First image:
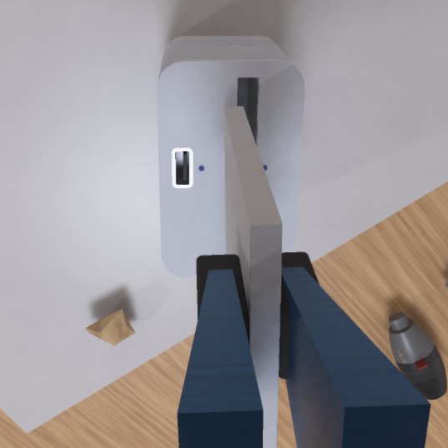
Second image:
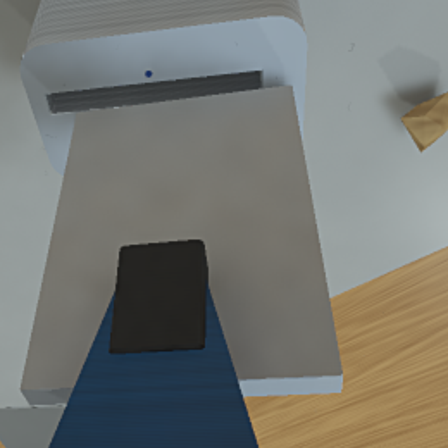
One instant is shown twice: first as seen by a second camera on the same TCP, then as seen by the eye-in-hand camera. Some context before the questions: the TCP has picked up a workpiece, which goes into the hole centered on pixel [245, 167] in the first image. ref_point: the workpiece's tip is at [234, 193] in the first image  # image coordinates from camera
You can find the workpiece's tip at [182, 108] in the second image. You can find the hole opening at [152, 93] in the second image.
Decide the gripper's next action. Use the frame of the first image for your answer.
Shift the workpiece 5.8 mm right and 7.4 mm closer to the camera. Then slide it straight in.
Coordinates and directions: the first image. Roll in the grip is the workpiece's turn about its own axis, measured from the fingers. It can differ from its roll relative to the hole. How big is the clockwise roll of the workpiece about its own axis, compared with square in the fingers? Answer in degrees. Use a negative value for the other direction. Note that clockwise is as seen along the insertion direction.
0
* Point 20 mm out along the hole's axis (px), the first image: [251, 188]
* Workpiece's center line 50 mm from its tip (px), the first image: [246, 261]
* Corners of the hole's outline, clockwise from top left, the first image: [237, 77], [258, 77], [252, 248], [233, 248]
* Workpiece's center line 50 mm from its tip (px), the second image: [179, 231]
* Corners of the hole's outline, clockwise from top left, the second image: [45, 94], [261, 70], [262, 92], [51, 114]
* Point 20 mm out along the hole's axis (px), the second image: [148, 136]
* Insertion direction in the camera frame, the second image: [0.06, -0.77, 0.64]
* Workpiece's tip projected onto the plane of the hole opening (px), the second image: [182, 102]
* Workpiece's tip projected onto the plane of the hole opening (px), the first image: [233, 190]
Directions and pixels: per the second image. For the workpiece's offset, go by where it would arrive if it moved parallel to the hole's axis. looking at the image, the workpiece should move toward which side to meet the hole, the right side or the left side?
the left side
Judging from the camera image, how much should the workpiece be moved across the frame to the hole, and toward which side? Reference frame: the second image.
9.0 mm toward the left
